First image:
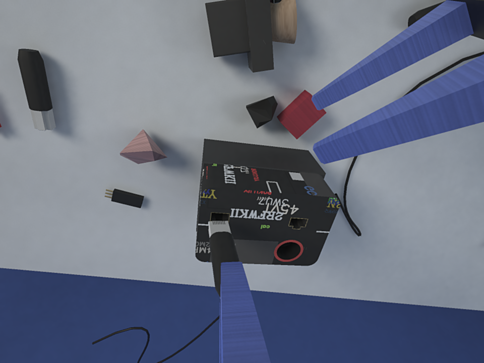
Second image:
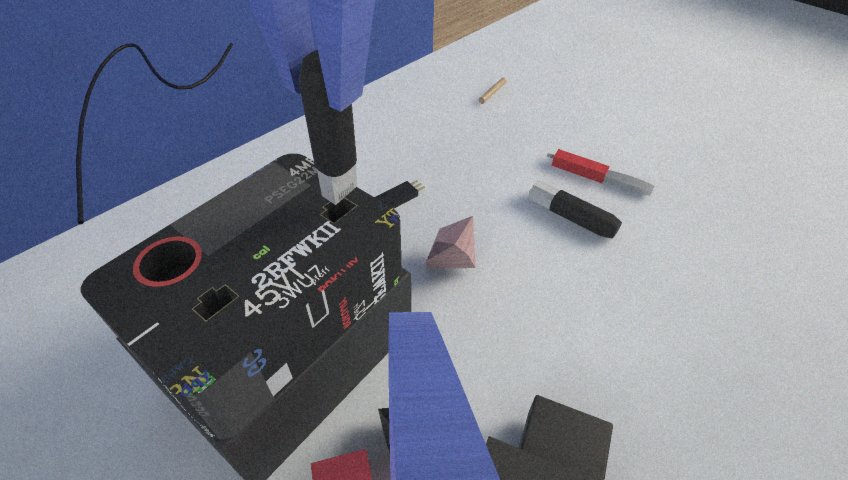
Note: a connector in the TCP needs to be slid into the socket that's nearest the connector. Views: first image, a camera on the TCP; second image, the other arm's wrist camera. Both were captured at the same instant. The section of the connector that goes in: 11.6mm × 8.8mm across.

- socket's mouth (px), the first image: [220, 217]
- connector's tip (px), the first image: [218, 225]
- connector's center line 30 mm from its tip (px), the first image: [224, 257]
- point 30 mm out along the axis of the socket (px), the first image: [221, 250]
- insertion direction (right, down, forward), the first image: [-0.10, -0.51, 0.86]
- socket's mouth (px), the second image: [338, 210]
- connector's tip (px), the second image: [339, 191]
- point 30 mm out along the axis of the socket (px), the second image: [328, 144]
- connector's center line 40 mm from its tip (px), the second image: [327, 102]
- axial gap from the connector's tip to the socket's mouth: 9 mm
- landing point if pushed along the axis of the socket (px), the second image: [342, 208]
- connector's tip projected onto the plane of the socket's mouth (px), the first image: [217, 216]
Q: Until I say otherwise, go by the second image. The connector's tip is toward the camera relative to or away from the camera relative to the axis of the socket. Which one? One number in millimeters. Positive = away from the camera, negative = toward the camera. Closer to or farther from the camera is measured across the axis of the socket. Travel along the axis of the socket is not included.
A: 1
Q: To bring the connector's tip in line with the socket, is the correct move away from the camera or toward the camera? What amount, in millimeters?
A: toward, 1 mm
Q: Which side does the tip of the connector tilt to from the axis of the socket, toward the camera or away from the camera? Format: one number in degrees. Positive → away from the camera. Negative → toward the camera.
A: 8
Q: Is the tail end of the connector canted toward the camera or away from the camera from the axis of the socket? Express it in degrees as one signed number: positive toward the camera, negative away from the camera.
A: 8
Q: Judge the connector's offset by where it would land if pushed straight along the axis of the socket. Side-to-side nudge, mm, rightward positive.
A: -1 mm
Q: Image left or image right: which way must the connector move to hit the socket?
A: Image left
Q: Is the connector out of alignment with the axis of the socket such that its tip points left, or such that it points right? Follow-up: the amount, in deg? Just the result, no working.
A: 0°
